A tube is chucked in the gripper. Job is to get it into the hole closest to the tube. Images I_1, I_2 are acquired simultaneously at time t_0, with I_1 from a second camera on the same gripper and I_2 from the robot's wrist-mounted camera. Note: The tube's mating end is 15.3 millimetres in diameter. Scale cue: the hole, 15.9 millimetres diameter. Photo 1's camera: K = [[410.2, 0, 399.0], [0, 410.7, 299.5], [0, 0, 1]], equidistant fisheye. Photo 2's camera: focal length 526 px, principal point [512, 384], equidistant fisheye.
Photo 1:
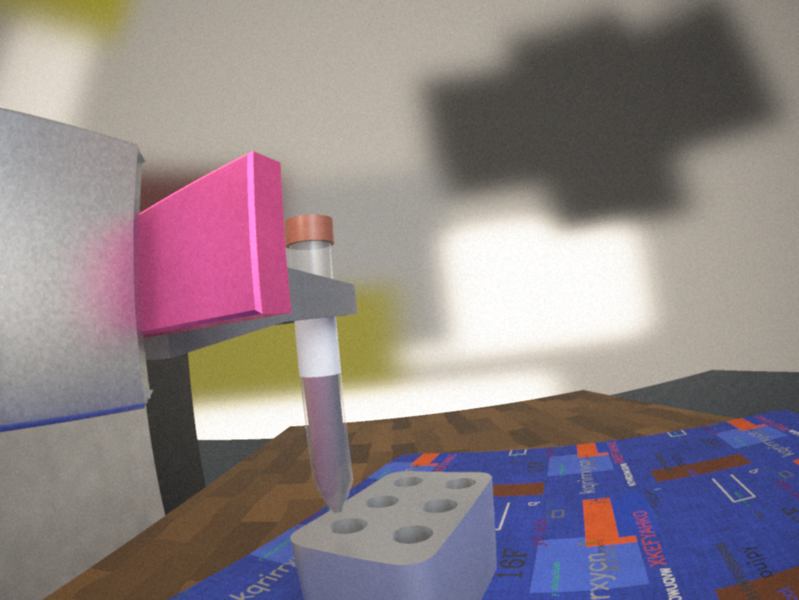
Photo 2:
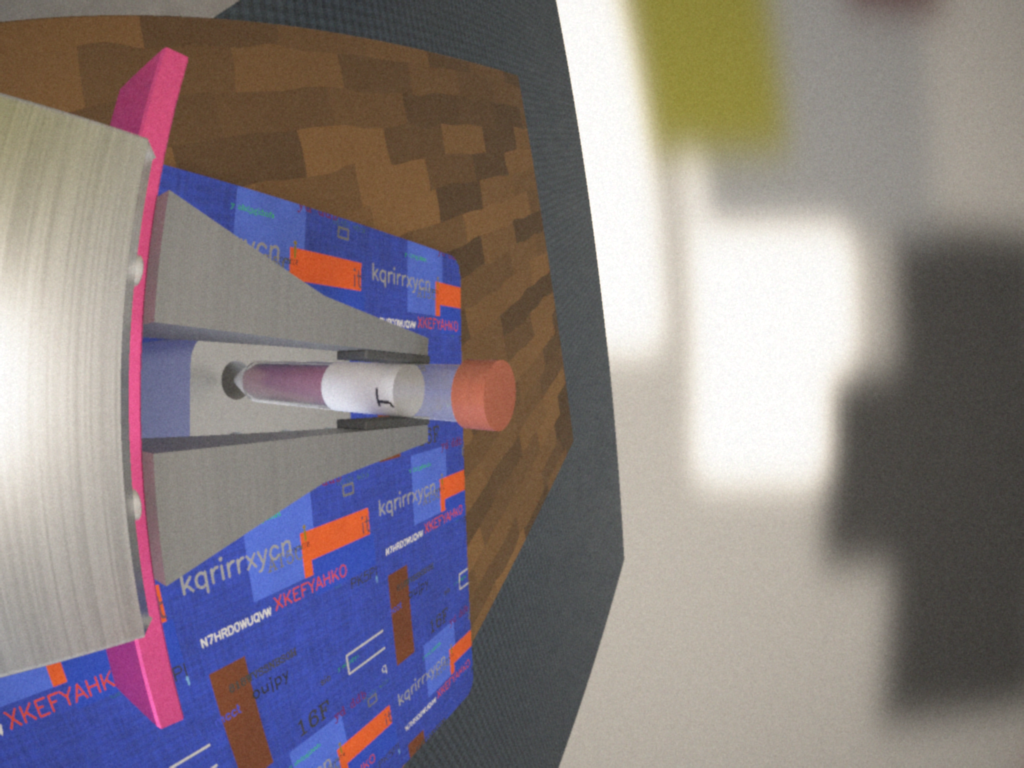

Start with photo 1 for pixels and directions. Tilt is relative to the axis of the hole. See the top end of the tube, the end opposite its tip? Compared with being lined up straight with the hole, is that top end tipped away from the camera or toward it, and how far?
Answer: Toward the camera, 4 degrees.
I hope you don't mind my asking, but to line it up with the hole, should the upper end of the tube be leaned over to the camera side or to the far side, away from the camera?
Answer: Far side
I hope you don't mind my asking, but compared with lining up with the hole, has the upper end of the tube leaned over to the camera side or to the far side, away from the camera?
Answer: Camera side
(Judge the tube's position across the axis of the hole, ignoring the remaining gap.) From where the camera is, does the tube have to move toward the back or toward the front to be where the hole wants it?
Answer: back
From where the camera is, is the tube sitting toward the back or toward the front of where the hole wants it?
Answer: front
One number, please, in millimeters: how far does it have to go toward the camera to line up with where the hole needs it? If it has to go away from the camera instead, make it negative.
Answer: -4.6 mm
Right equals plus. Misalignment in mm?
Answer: -3.3 mm
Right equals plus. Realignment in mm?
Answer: 3.3 mm
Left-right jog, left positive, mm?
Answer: -3.3 mm
